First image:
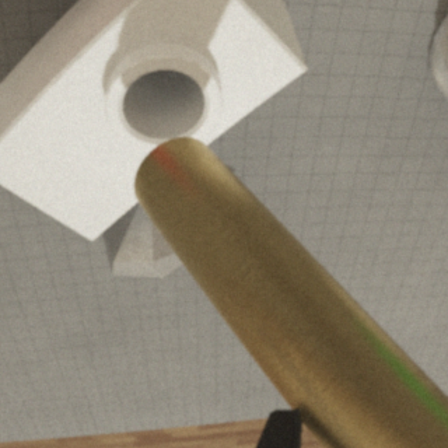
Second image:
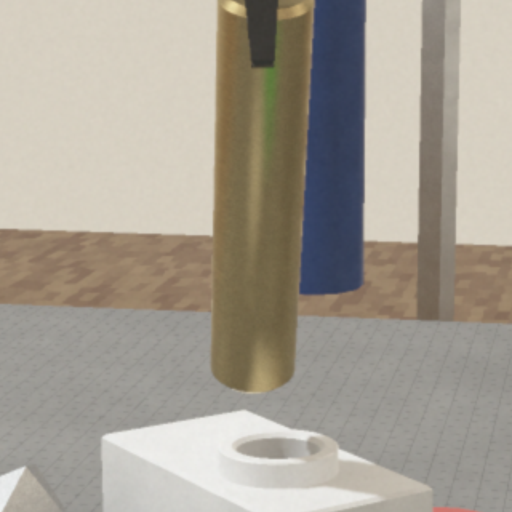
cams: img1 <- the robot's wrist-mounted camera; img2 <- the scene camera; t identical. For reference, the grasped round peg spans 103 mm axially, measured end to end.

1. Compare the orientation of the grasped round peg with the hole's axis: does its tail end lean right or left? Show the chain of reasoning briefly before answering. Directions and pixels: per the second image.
Leading end at (252, 371)
50 mm back along its center line: (258, 200)
If it were straight, that would be at (251, 173)
The difference has a component of 7.3 px right
At about 4.2 px/mm, that's 7.3 / 4.2 = 1.7 mm
Its tail end leans asin(1.7 / 50) = 2° that way, so its leading end points left
Answer: right
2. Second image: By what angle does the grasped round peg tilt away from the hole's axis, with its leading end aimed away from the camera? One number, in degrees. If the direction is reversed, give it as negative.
+22
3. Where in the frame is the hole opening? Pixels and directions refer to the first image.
(163, 107)
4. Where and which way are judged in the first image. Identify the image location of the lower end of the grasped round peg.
(172, 173)
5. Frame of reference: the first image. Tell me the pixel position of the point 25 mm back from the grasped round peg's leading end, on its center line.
(218, 229)
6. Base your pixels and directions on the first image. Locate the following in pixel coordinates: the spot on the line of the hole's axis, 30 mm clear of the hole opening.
(165, 182)
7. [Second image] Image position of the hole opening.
(278, 445)
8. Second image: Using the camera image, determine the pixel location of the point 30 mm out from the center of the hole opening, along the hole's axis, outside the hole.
(278, 329)
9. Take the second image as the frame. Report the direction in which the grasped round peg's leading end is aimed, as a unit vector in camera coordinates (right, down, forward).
[-0.06, 0.81, 0.58]
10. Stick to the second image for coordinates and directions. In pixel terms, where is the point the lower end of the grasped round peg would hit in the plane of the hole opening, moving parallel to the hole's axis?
(253, 446)
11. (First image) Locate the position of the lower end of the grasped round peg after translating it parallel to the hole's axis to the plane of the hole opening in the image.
(170, 127)
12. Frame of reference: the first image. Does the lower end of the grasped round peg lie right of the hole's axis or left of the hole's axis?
right
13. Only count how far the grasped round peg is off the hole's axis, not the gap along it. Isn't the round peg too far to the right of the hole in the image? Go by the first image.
Yes
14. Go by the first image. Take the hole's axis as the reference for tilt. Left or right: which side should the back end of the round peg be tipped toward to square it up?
Left
